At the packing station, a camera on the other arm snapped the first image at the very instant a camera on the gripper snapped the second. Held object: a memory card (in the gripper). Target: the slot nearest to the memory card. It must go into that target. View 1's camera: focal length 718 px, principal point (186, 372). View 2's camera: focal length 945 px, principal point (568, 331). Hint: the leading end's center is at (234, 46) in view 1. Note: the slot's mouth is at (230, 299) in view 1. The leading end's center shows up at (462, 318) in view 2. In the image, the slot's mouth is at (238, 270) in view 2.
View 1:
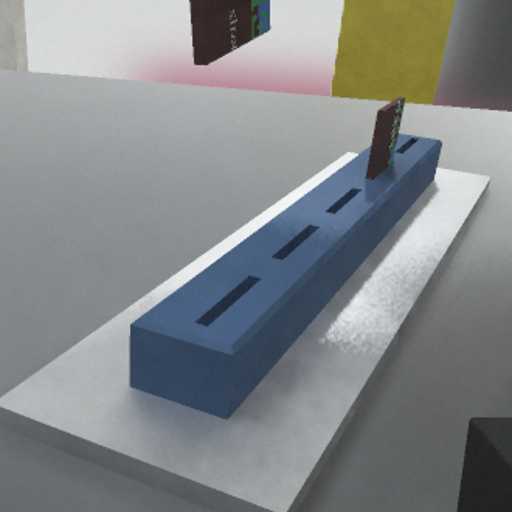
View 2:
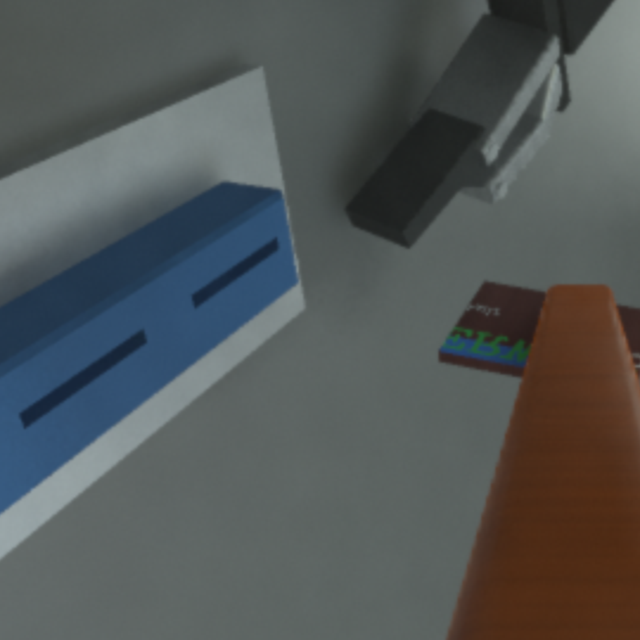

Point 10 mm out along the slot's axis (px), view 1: (234, 249)
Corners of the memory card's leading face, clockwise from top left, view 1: (194, 65), (258, 30), (270, 30), (206, 65)
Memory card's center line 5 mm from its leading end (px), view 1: (233, 12)
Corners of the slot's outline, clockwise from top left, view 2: (191, 295), (277, 236), (279, 249), (194, 309)
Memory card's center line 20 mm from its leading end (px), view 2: (576, 340)
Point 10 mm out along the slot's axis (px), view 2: (284, 279)
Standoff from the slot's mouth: 44.0 mm
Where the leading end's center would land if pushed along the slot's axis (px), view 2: (245, 279)
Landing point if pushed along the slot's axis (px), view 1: (215, 298)
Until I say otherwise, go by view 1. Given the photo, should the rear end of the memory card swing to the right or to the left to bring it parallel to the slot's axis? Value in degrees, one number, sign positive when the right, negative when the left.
7.1
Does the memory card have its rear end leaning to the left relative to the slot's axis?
Yes
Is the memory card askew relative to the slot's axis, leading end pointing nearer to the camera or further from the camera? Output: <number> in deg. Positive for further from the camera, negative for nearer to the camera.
4.5
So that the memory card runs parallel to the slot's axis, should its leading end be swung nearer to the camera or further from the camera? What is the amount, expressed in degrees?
4.5 deg nearer
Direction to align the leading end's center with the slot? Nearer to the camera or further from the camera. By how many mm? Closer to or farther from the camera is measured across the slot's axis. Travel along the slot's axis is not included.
0.4 mm further
